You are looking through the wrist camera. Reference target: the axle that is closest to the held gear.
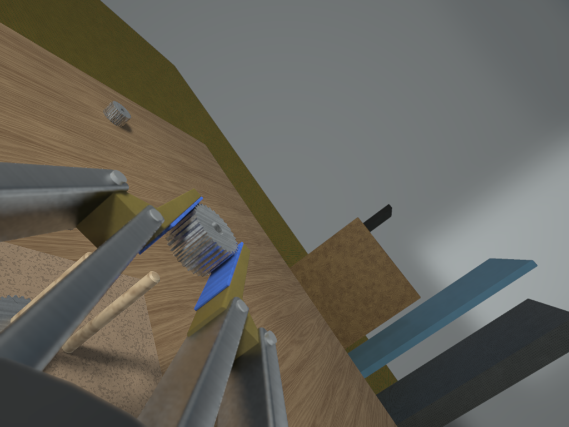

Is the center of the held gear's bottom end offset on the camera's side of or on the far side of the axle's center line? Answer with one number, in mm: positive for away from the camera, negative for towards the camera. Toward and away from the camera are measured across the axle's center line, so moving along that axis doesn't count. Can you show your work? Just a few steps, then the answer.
Leading end at (188, 251), axle at (155, 275)
Gap along the axis ≈ 26.1 mm
Pushed straight on, it lands at (147, 284)
Its miss has a component of 12.1 px towards the camera
Scale that way ≈ 1.25 px/mm
Offset = 12.1 / 1.25 = 9.7 mm
So: -9.7
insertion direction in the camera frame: [-0.78, 0.61, 0.17]
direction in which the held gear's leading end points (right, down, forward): [-0.78, 0.61, 0.17]
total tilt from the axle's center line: 0°
